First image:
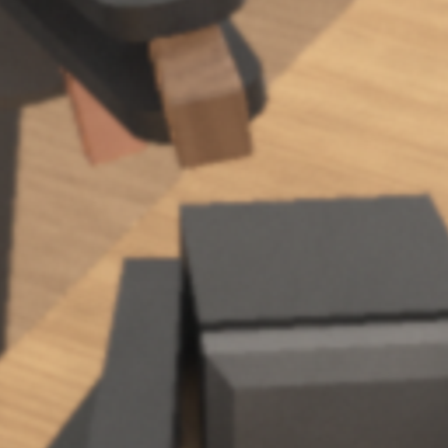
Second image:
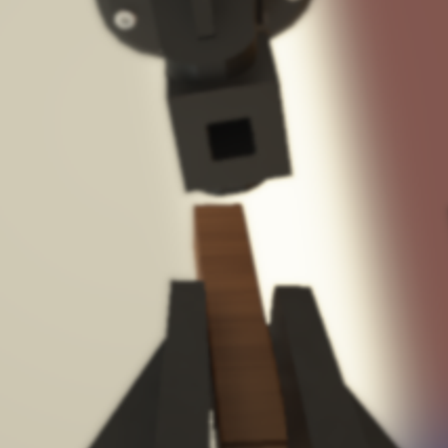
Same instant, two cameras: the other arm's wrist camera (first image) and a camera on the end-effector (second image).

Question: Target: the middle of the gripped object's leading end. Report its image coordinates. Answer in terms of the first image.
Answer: (211, 129)
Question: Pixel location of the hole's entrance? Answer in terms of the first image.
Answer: (302, 308)
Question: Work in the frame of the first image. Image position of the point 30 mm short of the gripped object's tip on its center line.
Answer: (182, 38)
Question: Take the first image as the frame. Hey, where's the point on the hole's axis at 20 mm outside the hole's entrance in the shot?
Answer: (270, 203)
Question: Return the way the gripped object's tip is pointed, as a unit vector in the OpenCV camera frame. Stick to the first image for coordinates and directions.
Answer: [0.11, 0.29, -0.95]
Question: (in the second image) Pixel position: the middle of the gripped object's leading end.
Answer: (217, 222)
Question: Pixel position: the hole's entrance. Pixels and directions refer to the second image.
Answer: (231, 139)
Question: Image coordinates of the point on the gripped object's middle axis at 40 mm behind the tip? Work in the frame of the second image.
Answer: (249, 428)
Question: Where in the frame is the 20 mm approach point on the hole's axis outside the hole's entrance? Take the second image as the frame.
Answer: (240, 205)
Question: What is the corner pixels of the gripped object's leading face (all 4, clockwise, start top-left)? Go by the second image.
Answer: (195, 204), (240, 203), (239, 240), (195, 241)
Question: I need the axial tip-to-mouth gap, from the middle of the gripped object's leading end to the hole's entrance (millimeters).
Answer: 30 mm
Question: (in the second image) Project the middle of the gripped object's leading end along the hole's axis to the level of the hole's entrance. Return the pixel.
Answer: (207, 121)
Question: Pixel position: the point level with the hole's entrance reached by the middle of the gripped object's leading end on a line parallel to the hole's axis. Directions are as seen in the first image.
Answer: (247, 272)
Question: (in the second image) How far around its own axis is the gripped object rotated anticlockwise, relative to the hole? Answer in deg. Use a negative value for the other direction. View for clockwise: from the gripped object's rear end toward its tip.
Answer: -9
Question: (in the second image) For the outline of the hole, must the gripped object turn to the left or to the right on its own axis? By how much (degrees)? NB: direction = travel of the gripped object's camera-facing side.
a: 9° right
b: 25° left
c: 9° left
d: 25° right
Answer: c
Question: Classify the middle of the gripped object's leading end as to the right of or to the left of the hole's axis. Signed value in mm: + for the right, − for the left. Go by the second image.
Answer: -4
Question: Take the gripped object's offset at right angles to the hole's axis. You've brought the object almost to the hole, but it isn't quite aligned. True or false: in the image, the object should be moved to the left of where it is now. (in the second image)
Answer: False
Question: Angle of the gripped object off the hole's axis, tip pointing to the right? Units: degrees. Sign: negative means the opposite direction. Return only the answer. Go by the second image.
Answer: -2
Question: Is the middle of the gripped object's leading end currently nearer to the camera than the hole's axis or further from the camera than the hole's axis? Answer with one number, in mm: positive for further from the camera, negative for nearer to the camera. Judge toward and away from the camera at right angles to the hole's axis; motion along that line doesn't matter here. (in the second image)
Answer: -4
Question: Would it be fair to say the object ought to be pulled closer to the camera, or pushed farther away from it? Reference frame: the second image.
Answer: pushed
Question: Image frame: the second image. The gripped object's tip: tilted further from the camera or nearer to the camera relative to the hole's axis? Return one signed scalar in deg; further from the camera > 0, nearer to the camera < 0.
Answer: +1
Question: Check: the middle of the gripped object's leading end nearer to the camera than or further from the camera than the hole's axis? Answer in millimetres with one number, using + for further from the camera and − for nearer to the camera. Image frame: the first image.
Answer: -4
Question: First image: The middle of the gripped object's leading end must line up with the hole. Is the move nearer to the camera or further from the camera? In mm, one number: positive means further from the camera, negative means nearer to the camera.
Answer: +4
